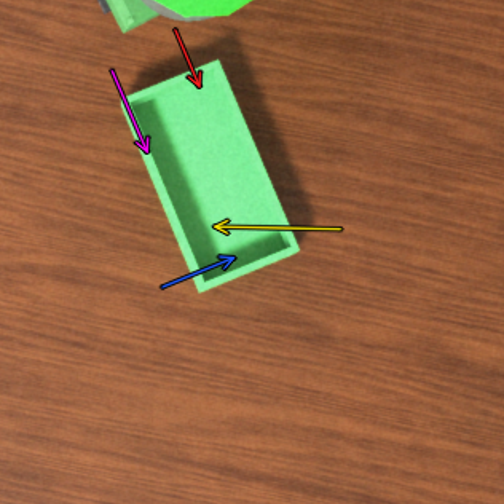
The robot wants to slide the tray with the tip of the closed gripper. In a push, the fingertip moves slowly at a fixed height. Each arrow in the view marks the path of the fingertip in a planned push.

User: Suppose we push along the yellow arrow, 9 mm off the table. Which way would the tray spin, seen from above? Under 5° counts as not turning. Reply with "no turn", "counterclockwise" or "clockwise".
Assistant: clockwise
